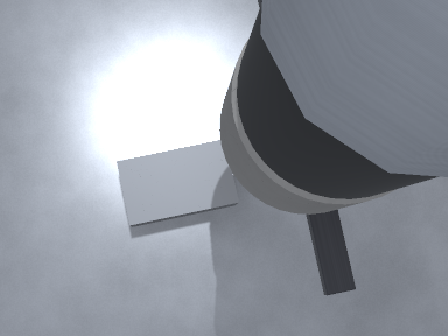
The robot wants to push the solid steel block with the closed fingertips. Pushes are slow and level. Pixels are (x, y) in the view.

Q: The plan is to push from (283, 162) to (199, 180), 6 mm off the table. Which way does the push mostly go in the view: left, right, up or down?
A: left

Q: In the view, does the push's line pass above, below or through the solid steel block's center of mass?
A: Through it

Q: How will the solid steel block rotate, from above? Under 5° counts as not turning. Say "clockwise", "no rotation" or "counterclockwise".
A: no rotation
